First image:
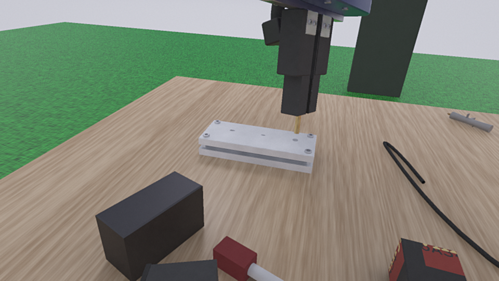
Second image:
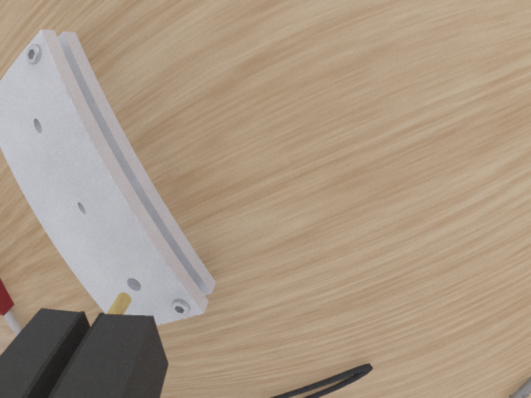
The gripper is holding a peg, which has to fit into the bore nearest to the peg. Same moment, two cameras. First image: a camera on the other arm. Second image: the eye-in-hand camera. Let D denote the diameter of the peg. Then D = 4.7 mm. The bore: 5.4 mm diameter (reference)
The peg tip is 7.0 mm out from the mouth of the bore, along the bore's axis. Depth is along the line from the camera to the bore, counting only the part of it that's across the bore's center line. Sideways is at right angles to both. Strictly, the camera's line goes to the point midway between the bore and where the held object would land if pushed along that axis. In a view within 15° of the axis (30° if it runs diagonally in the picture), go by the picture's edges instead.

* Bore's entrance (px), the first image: (295, 140)
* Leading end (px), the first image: (296, 133)
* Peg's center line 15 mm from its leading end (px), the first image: (298, 117)
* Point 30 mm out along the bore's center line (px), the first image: (299, 109)
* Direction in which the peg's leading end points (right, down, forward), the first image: [-0.07, 0.96, 0.28]
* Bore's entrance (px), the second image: (133, 284)
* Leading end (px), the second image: (124, 298)
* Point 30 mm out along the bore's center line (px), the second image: (88, 349)
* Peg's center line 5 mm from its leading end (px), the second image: (119, 307)
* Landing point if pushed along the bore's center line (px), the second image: (134, 285)
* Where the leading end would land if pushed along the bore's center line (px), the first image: (295, 140)
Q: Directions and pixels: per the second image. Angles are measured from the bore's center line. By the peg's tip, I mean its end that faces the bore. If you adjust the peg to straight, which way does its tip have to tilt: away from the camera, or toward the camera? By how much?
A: Toward the camera, 11 degrees
